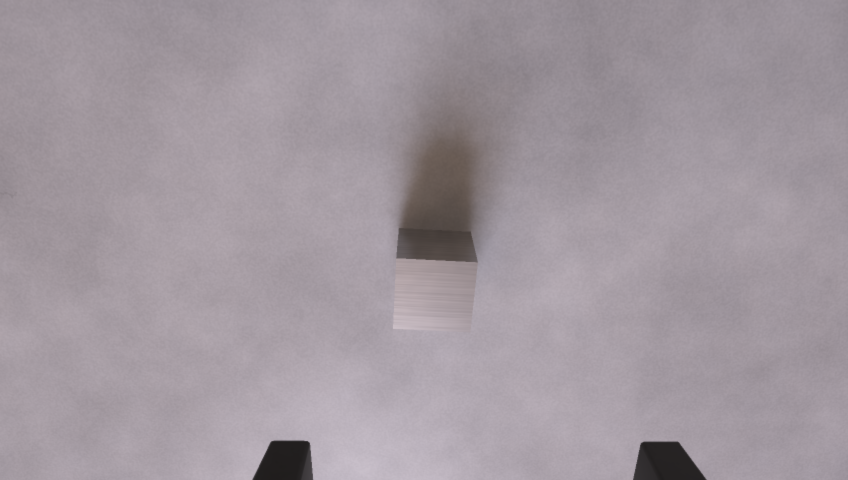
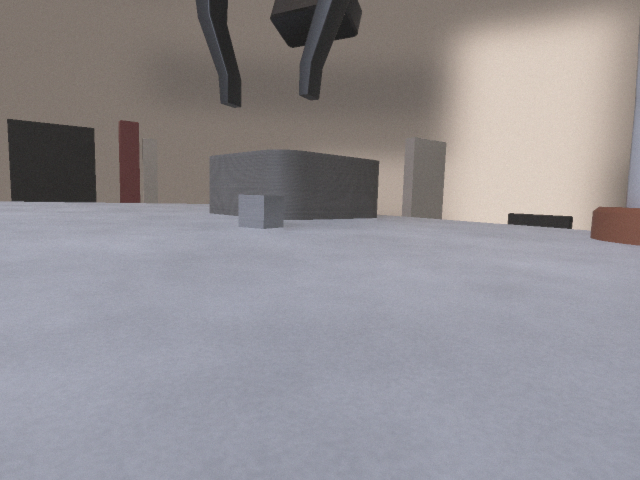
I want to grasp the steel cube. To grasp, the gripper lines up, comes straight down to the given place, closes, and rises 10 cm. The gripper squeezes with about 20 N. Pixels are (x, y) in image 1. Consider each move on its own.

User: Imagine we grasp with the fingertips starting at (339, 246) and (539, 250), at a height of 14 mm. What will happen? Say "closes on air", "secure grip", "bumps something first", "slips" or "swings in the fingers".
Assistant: secure grip

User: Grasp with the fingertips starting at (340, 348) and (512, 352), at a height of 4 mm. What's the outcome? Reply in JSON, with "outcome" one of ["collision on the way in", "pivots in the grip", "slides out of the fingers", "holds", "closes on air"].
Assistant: {"outcome": "closes on air"}

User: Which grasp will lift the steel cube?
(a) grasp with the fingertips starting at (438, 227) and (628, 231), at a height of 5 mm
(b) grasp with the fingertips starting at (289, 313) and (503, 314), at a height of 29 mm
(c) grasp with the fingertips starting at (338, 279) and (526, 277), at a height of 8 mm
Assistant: (c)
